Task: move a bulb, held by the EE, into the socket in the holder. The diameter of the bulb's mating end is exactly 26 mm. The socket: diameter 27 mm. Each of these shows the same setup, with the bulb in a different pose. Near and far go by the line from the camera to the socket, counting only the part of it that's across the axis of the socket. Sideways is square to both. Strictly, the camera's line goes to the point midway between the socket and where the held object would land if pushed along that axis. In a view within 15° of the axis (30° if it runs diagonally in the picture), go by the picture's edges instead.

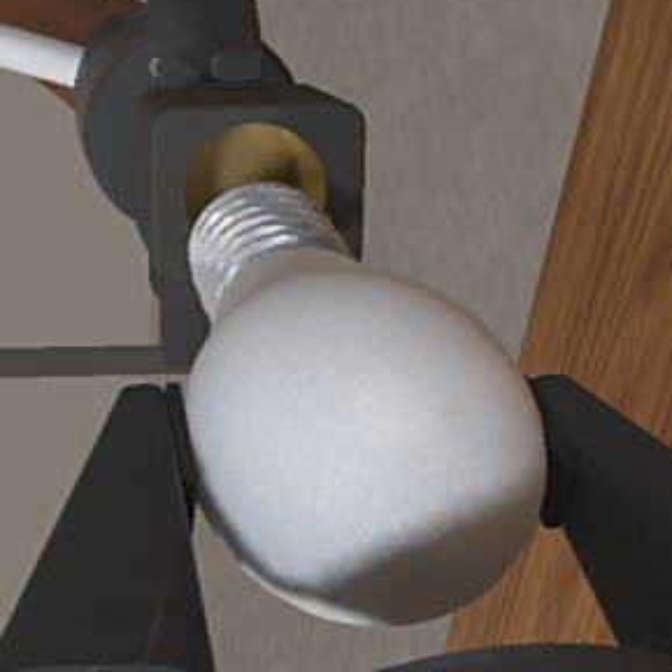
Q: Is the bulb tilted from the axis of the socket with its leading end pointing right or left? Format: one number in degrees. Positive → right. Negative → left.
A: 0
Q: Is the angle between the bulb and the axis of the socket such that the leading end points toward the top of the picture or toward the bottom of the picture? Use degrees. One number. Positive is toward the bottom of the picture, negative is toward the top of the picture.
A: -11
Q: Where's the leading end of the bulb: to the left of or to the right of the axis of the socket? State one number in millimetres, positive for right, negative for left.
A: -2.3
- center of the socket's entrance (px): (254, 193)

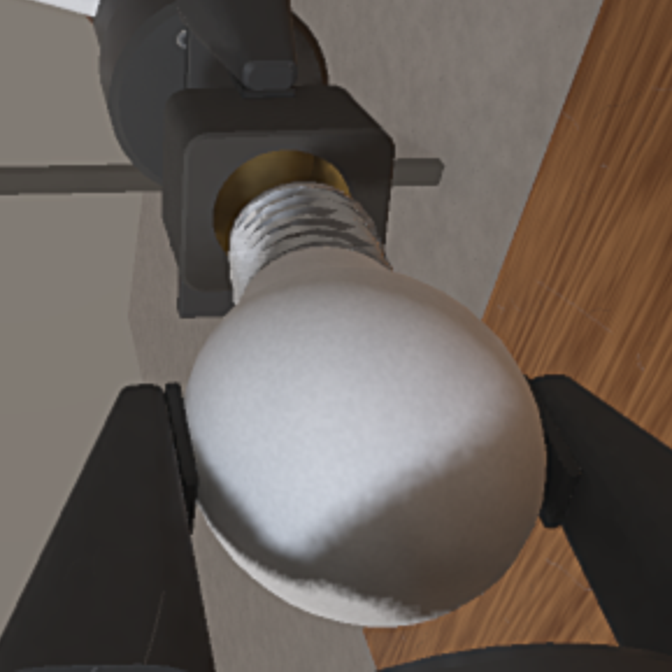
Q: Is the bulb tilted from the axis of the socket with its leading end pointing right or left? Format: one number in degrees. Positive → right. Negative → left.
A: 7
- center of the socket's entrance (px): (281, 213)

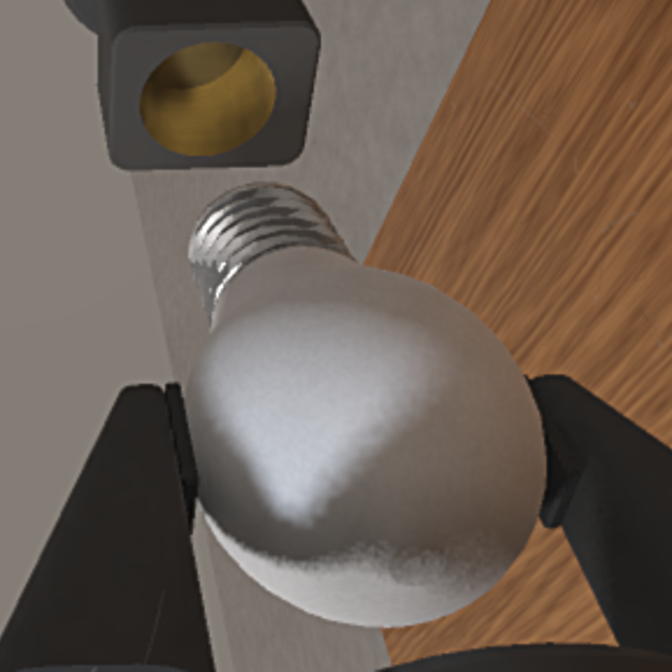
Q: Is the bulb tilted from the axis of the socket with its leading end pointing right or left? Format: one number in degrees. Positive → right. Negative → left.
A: -4
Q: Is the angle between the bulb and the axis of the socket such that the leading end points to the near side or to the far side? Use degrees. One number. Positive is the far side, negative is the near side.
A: 13
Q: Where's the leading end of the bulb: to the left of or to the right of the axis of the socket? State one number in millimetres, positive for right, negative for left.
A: 0.7
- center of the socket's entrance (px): (207, 101)

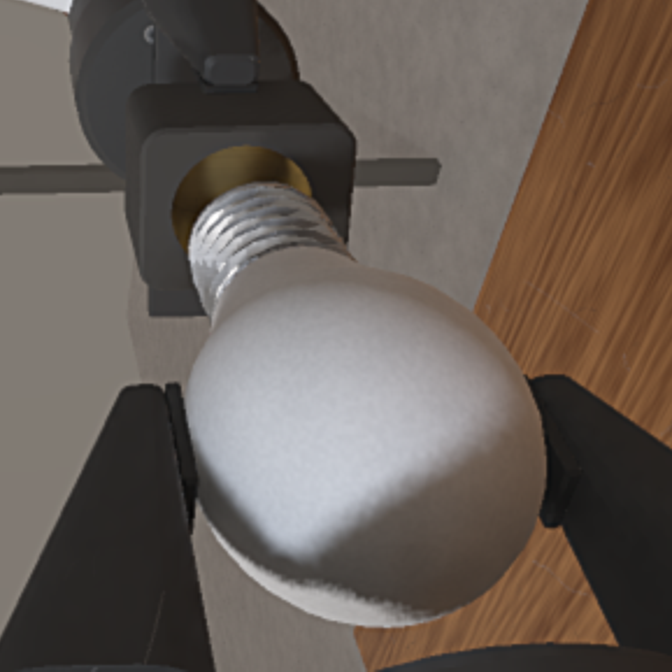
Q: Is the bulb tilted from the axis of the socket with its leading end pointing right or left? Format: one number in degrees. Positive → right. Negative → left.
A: 0
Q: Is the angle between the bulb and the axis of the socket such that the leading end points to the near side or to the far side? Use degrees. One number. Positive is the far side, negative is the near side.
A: 0
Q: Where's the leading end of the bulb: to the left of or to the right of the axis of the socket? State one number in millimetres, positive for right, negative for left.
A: 0.0
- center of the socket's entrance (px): (241, 211)
